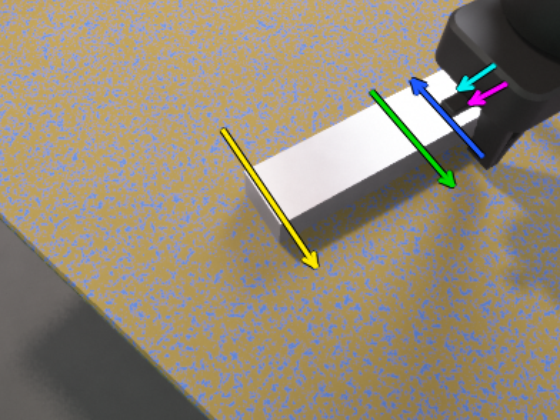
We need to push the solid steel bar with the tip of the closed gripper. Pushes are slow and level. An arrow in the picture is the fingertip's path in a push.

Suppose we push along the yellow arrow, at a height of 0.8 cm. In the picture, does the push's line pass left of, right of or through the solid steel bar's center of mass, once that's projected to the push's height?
Left of it

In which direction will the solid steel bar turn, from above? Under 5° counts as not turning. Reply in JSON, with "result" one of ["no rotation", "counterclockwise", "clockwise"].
{"result": "counterclockwise"}
